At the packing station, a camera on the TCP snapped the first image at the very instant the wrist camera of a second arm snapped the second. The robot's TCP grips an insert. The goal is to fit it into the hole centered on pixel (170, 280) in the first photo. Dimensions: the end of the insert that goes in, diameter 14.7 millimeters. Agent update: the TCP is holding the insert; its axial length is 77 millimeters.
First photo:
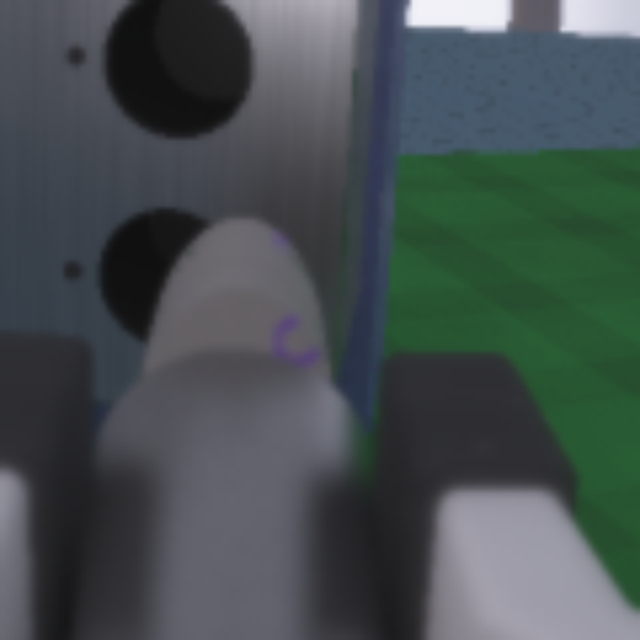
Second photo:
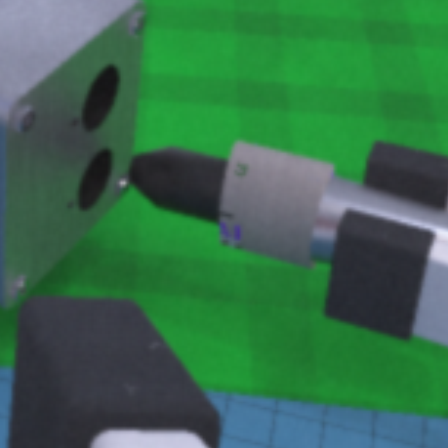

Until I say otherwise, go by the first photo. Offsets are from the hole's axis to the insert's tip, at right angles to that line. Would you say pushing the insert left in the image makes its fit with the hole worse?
No

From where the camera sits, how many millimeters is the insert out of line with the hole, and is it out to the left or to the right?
8 mm, to the right

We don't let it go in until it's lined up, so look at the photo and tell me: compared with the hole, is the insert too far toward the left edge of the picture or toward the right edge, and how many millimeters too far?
Toward the right edge, 8 mm

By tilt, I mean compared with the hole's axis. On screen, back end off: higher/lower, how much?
Higher, 2.3°

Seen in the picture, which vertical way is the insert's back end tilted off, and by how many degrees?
Up, 2.3°

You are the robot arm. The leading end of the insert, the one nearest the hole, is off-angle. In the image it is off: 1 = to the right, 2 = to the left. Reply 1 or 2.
2

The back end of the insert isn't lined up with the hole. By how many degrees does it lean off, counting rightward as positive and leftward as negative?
+8.9°
